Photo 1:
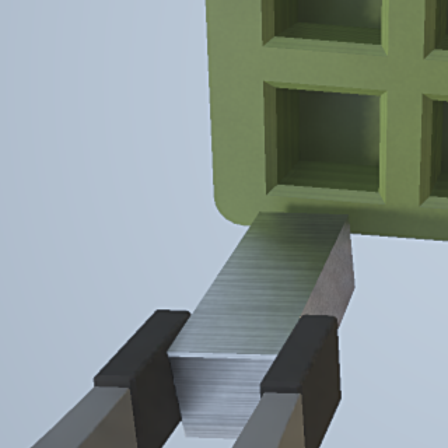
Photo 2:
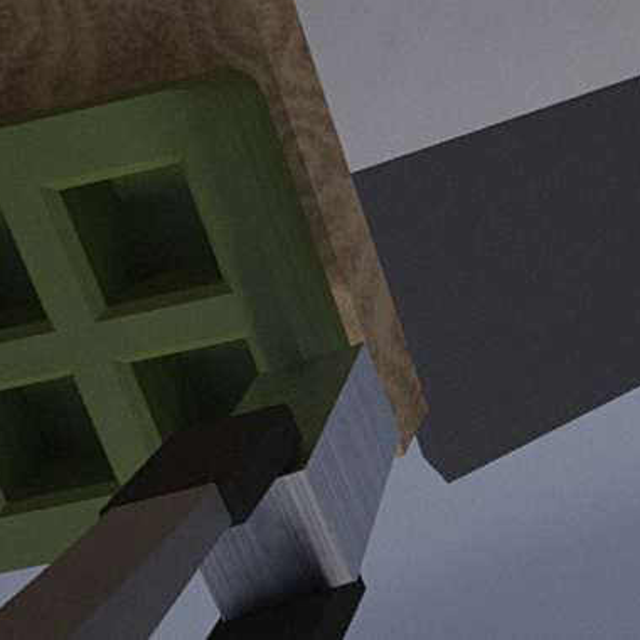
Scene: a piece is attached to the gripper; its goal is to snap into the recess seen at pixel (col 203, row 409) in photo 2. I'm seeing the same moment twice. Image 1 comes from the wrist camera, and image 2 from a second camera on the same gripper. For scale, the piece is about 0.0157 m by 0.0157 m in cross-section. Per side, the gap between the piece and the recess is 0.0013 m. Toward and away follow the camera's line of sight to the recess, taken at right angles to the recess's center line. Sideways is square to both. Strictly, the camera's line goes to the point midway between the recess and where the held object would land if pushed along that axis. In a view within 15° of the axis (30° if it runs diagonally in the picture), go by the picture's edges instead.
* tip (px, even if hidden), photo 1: (309, 248)
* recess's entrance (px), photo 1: (325, 143)
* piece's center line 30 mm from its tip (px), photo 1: (247, 367)
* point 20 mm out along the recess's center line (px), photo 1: (285, 189)
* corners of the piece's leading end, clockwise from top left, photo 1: (262, 212), (347, 215), (353, 284), (272, 281)
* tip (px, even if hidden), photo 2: (331, 403)
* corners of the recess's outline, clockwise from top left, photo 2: (123, 367), (241, 342), (282, 450), (168, 474)
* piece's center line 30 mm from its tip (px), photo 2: (278, 515)
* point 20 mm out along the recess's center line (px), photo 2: (134, 485)
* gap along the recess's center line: 1.7 mm
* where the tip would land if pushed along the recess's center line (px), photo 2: (335, 398)
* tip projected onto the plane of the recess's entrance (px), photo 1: (312, 244)
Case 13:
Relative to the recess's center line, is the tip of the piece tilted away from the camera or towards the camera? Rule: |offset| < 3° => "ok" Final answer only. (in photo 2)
away
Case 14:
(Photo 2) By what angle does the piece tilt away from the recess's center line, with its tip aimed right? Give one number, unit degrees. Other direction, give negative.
-4
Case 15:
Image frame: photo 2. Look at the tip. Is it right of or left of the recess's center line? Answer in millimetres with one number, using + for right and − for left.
14.0
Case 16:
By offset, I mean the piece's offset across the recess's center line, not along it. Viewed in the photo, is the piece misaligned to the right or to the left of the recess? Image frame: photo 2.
Right
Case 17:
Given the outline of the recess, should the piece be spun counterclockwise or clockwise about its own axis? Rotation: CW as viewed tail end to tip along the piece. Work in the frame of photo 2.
clockwise
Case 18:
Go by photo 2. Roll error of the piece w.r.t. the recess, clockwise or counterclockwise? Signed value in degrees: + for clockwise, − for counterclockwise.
-3
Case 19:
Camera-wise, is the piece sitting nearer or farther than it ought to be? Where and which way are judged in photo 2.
nearer
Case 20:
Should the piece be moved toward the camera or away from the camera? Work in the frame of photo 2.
away from the camera
